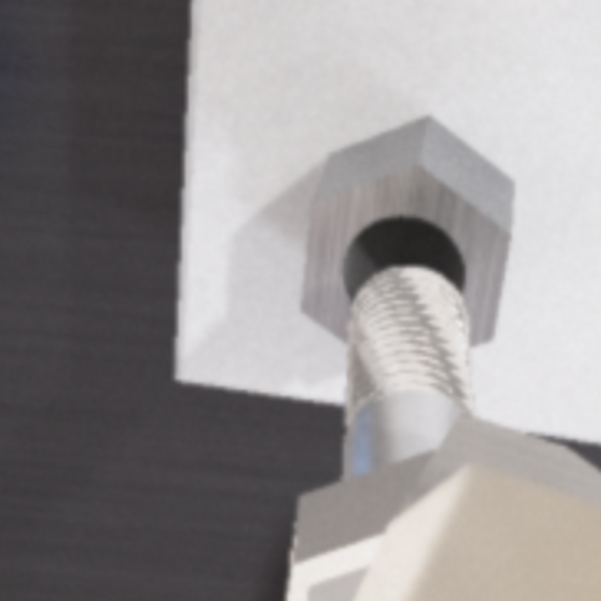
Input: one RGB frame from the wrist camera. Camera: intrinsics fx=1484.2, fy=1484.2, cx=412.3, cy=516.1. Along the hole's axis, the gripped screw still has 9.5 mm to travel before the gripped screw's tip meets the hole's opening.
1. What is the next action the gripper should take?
Tilt the gripped screw's tail end 5° to the left, pivoting on its tip. Shift the gripped screw 1.1 mm to the left. Then push it straight in.
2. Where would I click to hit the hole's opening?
[403, 274]
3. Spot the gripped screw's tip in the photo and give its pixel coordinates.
[407, 318]
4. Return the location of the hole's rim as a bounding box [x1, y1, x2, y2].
[342, 215, 465, 330]
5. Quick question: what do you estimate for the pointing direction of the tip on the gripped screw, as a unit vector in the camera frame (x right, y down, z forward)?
[-0.01, -0.56, 0.83]
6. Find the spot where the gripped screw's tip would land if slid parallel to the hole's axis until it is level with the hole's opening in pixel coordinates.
[416, 272]
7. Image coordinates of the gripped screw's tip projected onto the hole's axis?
[394, 319]
